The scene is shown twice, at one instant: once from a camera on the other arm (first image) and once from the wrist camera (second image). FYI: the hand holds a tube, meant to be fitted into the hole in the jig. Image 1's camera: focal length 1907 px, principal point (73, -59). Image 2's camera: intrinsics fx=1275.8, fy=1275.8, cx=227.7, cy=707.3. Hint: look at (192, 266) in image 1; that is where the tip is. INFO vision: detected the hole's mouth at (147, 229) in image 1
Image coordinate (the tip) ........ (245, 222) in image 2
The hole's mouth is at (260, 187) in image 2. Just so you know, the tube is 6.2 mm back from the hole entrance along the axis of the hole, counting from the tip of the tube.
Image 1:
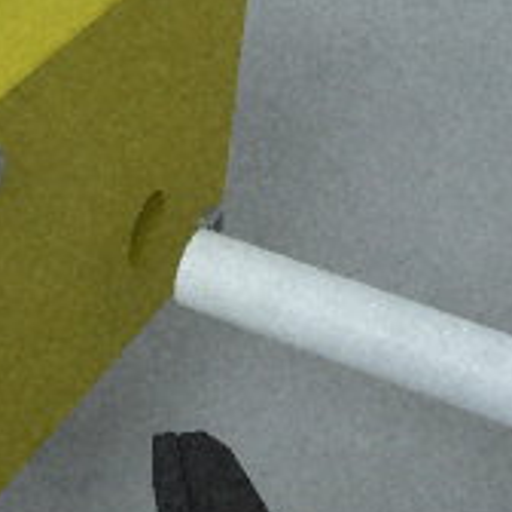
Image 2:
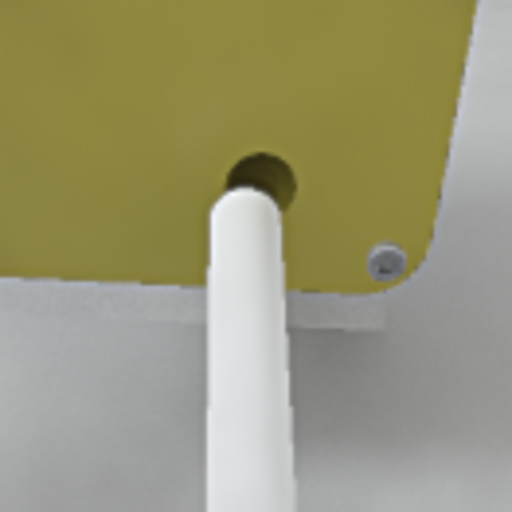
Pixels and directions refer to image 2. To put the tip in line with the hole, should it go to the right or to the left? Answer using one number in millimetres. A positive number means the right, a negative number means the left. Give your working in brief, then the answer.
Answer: Tip at (245, 222), hole at (260, 187)
Gap along the axis ≈ 6.2 mm
Pushed straight in, it lands at (244, 196)
Its miss has a component of 16.1 px to the left
Scale that way ≈ 8.23 px/mm
Offset = 16.1 / 8.23 = 2.0 mm
=> 2.0
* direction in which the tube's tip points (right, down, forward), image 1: [-0.88, -0.25, 0.40]
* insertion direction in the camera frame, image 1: [-0.88, -0.25, 0.40]
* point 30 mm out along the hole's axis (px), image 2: (265, 329)
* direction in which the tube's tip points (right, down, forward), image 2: [0.00, -0.76, 0.64]
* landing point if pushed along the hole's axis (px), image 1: (138, 247)
